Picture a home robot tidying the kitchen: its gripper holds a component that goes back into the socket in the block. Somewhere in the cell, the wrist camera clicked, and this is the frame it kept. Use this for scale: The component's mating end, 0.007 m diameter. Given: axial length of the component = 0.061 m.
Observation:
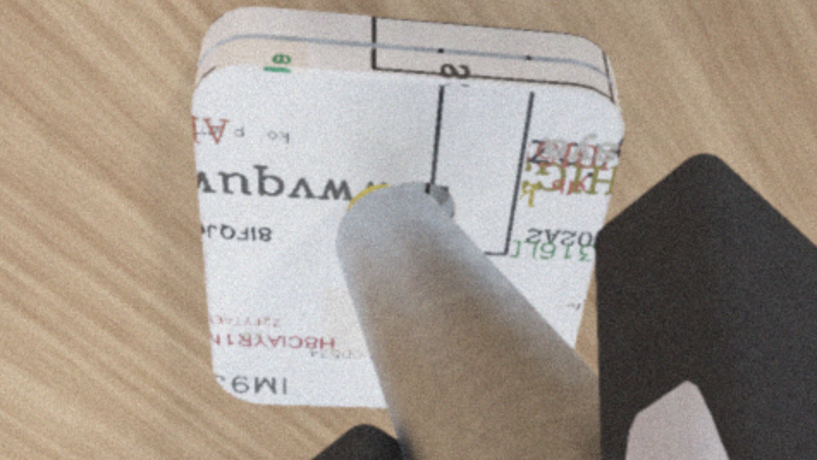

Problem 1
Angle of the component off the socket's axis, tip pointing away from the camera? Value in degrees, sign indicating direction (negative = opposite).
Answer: 16

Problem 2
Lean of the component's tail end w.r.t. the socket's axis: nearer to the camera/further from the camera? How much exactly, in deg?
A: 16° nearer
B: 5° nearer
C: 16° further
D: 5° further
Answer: A

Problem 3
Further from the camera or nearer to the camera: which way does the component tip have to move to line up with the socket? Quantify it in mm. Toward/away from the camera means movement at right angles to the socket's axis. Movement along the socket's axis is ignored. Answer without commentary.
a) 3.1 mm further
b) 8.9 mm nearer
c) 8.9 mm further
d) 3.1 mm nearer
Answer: a

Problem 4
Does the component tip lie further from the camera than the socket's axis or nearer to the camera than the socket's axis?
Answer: Nearer
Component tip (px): x=379, y=216
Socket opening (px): x=418, y=212
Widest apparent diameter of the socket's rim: 74 px
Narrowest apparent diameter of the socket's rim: 55 px
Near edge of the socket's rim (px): x=418, y=183
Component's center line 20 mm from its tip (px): x=438, y=316
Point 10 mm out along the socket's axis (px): x=420, y=281
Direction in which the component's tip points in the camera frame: [-0.36, -0.53, 0.76]
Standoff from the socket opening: 4.1 mm
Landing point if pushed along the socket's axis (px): x=379, y=188
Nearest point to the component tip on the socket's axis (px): x=419, y=240
